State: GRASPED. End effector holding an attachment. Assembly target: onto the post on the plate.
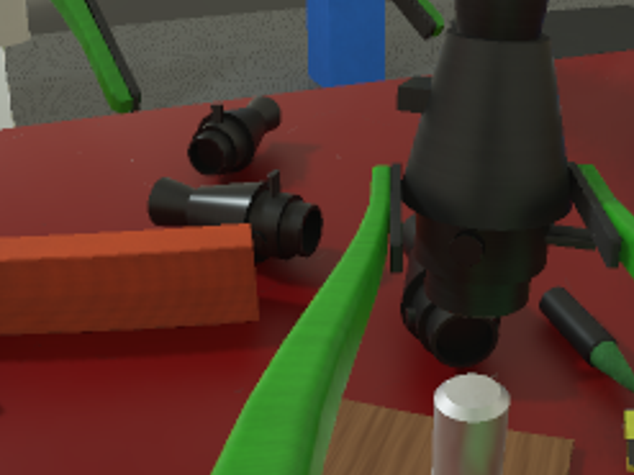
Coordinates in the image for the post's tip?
[472, 390]
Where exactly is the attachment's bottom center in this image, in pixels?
[476, 293]
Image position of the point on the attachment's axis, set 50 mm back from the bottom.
[498, 35]
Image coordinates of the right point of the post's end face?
[500, 391]
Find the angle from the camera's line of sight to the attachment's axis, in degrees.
63°
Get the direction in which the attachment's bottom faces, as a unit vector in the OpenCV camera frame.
[-0.05, 0.97, 0.22]
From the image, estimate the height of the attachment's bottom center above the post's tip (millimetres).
22 mm
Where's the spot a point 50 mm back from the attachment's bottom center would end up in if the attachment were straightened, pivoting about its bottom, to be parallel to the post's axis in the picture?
[486, 38]
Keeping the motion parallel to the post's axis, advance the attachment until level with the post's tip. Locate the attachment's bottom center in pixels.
[471, 384]
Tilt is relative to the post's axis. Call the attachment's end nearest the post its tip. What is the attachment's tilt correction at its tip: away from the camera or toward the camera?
The tip needs 4° away from the camera.
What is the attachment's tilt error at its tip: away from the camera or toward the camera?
The tip is off by 4° toward the camera.
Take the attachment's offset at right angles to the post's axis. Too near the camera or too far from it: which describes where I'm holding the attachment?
Too far from it.
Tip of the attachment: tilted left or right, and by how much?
Left by 2°
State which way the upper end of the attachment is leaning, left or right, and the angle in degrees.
Right, 2 degrees
